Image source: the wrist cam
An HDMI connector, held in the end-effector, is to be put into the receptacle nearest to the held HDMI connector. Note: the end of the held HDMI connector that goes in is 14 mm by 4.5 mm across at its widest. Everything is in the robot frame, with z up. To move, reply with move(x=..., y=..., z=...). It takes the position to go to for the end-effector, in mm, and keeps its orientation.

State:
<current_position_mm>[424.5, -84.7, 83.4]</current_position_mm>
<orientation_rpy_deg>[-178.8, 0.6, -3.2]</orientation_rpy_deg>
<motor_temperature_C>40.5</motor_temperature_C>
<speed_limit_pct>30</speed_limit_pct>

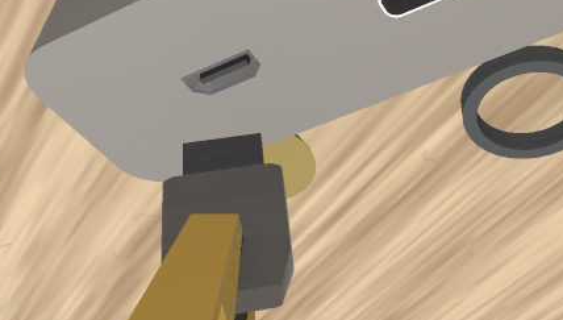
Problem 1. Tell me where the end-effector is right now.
[424.5, -84.7, 83.4]
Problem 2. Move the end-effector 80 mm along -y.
move(x=424.5, y=-164.7, z=83.4)
